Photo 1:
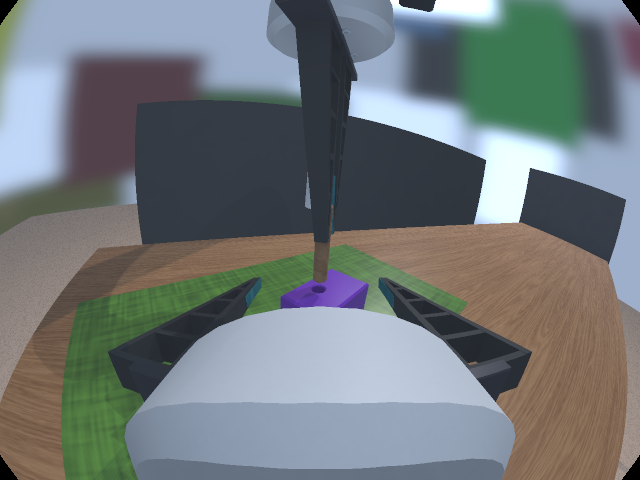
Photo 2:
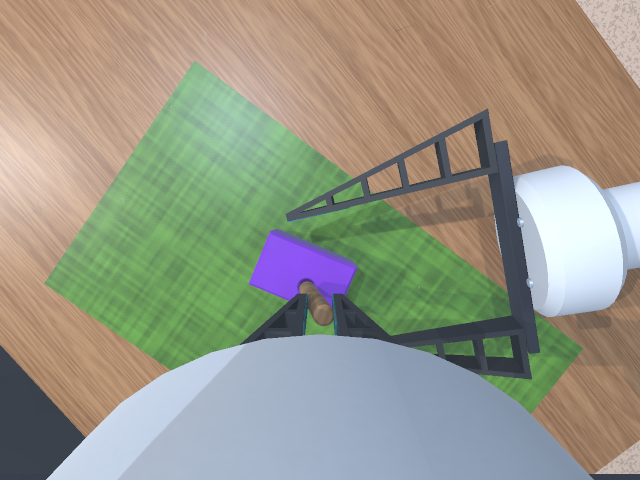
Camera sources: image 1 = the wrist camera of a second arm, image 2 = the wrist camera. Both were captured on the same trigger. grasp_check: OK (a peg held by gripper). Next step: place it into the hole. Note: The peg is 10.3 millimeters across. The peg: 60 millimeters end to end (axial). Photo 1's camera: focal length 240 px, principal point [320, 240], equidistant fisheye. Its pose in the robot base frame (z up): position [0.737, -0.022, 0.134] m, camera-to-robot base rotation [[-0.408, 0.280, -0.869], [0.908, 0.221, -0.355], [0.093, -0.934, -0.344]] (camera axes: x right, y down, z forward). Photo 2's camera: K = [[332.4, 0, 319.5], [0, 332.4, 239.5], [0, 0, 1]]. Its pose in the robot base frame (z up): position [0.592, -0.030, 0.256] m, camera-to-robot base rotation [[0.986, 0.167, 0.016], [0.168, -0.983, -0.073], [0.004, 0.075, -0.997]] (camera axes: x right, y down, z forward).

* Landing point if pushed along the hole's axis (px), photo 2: [307, 286]
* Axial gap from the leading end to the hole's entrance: 8.2 mm
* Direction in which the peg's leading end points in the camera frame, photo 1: [-0.05, 0.87, 0.50]
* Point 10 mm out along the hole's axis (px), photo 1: [319, 277]
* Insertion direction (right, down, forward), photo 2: [0.00, -0.07, 1.00]
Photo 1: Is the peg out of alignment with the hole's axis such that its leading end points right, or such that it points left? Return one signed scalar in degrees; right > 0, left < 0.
2
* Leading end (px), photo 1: [319, 279]
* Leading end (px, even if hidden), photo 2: [307, 288]
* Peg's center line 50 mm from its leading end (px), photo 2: [320, 310]
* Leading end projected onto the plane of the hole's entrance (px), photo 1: [318, 289]
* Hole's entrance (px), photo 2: [306, 287]
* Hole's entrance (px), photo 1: [318, 288]
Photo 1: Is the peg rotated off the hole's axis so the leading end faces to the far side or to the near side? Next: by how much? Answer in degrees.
Far side, 10°
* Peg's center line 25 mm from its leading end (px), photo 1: [321, 251]
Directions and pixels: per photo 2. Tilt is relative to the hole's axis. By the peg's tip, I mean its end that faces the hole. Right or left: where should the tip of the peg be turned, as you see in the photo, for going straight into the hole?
right
